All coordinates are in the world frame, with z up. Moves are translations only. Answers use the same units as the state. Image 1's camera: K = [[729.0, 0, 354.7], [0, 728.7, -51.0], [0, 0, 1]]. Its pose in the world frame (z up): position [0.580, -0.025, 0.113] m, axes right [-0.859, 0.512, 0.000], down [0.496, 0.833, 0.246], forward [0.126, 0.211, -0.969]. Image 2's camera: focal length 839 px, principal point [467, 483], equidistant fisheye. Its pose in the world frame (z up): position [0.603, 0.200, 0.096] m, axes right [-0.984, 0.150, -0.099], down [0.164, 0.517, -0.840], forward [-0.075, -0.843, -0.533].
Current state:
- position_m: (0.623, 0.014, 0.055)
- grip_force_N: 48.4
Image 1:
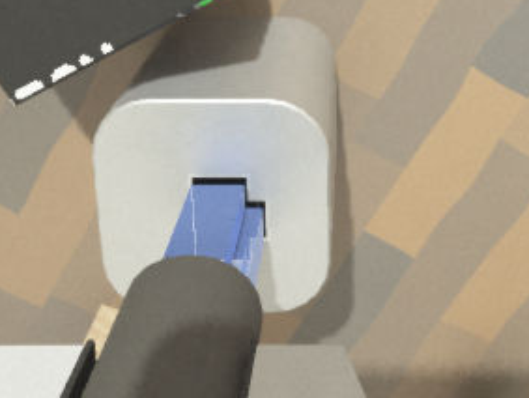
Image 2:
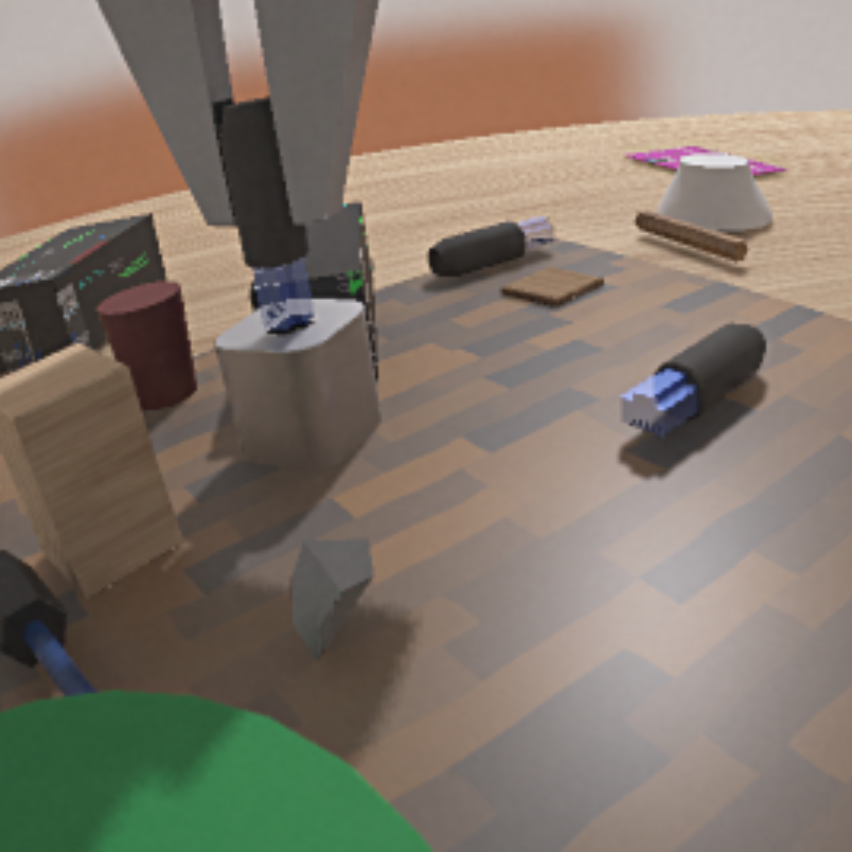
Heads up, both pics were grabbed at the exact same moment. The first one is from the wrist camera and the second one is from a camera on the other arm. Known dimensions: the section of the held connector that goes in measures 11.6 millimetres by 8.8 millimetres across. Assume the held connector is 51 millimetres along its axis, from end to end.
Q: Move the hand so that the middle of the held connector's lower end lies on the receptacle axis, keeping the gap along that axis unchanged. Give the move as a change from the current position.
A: (0.000, 0.000, 0.000)
